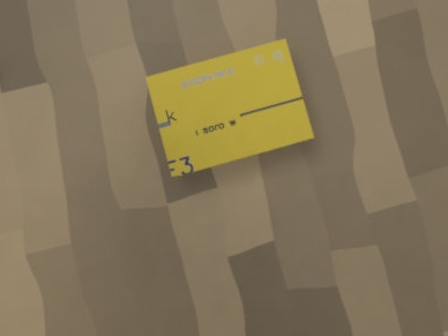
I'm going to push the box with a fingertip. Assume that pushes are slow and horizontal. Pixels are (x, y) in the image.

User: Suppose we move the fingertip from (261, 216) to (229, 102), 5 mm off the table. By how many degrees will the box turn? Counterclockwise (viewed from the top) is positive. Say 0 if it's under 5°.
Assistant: 0
